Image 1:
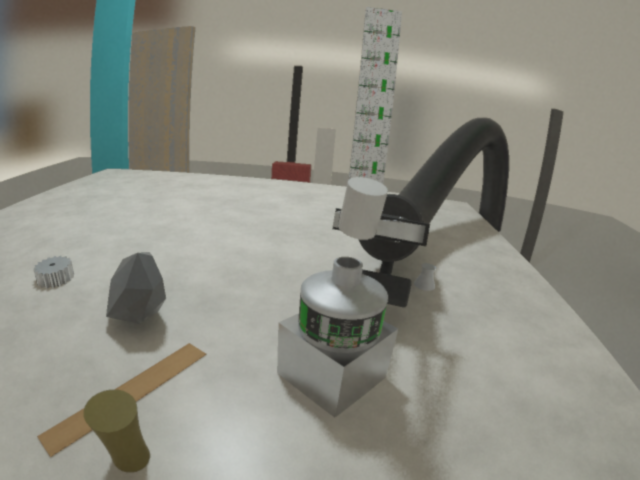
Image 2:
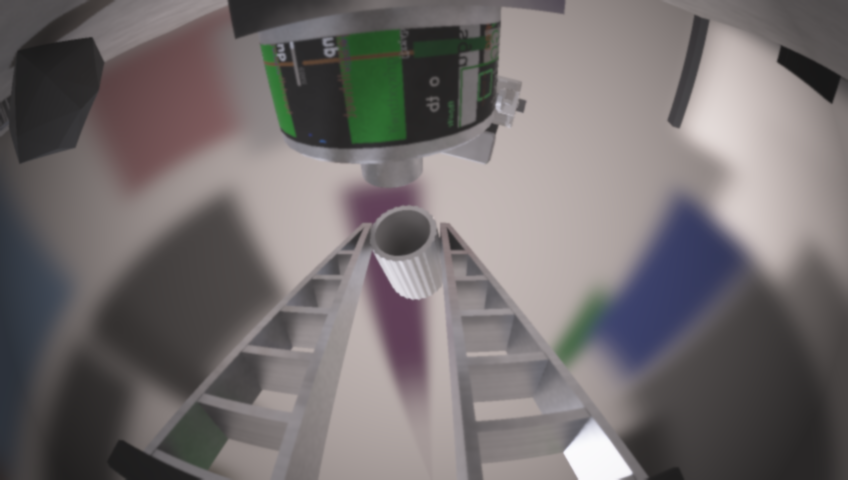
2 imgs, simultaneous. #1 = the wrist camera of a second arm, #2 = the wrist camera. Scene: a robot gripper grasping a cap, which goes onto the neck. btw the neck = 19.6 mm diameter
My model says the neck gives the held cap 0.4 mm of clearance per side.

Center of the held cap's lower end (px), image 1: (357, 228)
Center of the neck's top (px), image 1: (348, 262)
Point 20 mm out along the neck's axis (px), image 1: (352, 234)
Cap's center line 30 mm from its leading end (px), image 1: (367, 186)
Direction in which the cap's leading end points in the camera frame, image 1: [-0.16, 0.82, 0.55]
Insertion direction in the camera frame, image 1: [-0.09, 0.93, 0.37]
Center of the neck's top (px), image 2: (392, 170)
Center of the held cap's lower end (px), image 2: (402, 231)
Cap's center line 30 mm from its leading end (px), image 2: (418, 272)
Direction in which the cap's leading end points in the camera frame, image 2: [-0.17, -0.57, -0.80]
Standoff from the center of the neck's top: 23 mm
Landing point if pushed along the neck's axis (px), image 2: (397, 178)
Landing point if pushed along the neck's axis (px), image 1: (352, 260)
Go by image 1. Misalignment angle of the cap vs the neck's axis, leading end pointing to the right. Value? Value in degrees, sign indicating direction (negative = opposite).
-6
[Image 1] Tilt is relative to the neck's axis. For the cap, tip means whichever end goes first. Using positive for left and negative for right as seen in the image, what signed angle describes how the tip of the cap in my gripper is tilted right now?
6°
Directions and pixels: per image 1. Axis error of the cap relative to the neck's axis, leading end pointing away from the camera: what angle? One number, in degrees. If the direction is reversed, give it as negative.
11
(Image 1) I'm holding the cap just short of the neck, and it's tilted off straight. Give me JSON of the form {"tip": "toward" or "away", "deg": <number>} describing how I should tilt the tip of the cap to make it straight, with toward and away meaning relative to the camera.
{"tip": "toward", "deg": 11}
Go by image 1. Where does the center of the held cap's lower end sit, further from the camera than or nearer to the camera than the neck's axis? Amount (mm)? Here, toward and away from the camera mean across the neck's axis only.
Further, 4 mm
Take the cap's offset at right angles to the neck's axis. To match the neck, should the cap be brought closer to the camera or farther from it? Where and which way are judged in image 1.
Closer
